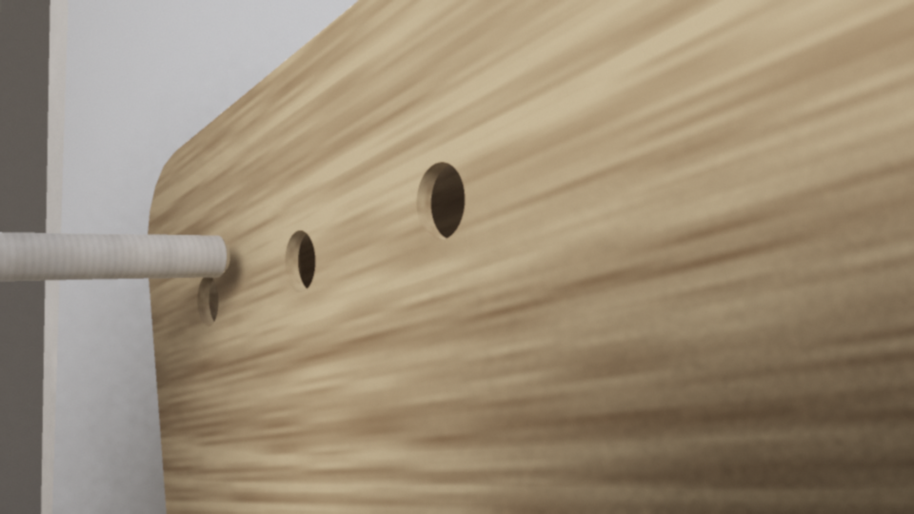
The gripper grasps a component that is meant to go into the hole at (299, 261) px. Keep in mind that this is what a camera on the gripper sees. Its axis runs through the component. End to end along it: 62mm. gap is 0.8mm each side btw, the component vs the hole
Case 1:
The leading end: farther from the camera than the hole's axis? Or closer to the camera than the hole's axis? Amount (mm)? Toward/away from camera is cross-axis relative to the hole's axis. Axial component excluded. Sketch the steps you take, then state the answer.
Leading end at [223, 256], hole at [299, 261]
Gap along the axis ≈ 2.3 mm
Pushed straight in, it lands at [243, 256]
Its miss has a component of 56.6 px farther from the camera
Scale that way ≈ 4.3 px/mm
Offset = 56.6 / 4.3 = 13.2 mm
Answer: Farther, 13.2 mm
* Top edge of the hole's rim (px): [299, 230]
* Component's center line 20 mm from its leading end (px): [29, 256]
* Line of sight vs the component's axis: 66°
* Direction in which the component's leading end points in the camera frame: [0.77, 0.00, 0.63]
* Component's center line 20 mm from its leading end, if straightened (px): [29, 256]
